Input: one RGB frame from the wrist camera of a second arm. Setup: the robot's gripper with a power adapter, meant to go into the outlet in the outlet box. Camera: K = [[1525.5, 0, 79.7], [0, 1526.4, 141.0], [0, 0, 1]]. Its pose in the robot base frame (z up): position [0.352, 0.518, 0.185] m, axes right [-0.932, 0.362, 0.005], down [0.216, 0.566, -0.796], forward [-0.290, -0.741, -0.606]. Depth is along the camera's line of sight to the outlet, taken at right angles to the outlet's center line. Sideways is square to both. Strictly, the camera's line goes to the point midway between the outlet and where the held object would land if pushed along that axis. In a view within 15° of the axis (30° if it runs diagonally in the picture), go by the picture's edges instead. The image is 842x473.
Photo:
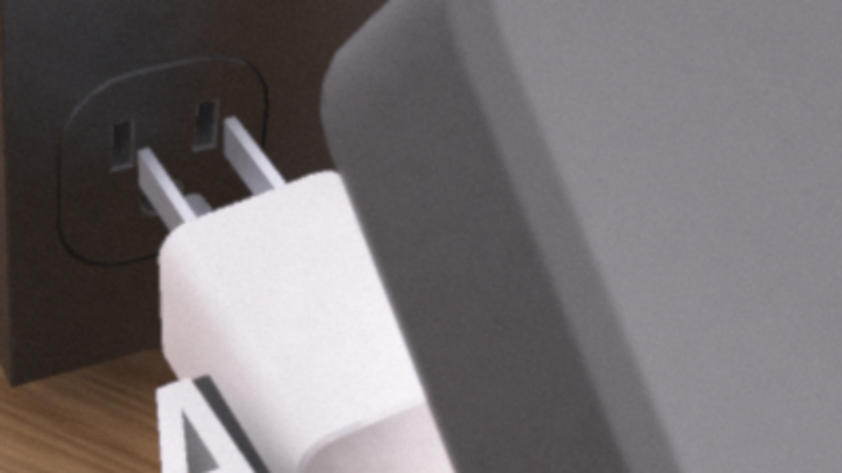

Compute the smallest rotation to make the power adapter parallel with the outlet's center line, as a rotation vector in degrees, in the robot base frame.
[5, 0, -3]
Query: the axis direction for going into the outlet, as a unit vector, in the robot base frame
[0.00, -1.00, 0.00]
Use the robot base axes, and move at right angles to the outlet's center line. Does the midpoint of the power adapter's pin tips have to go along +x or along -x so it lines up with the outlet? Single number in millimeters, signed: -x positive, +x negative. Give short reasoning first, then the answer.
Move right ≈ -1.7 mm, along [-0.87, 0.00, 0.49]
Move farther from the camera ≈ 3.5 mm, along [-0.49, 0.00, -0.87]
x: -1.7 × -0.87 + 3.5 × -0.49 = -0.2 mm
=> 0.2
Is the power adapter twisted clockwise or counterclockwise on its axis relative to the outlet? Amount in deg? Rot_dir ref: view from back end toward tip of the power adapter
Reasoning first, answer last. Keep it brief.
Across its tip, its midline runs from (139, 193) to (232, 158)
Matched to the outlet, that would run from (139, 189) to (232, 162)
So it's rolled about 6° counterclockwise
=> 6° counterclockwise
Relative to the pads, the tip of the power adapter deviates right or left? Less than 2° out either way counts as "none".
left
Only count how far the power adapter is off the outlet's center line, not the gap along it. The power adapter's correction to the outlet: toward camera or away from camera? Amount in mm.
Away from camera, 3.5 mm.
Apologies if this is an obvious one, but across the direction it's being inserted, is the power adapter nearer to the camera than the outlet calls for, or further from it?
nearer
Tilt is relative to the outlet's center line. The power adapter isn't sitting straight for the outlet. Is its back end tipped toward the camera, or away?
Away
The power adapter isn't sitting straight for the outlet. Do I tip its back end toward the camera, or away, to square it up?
Toward
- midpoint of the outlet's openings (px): (163, 164)
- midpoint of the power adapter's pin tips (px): (186, 175)
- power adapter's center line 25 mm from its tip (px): (276, 304)
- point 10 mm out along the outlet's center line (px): (192, 206)
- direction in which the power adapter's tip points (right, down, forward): [-0.40, -0.63, 0.67]
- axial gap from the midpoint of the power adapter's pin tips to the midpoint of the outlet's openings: 7.9 mm
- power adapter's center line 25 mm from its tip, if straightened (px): (269, 293)
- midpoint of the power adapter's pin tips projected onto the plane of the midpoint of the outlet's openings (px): (163, 142)
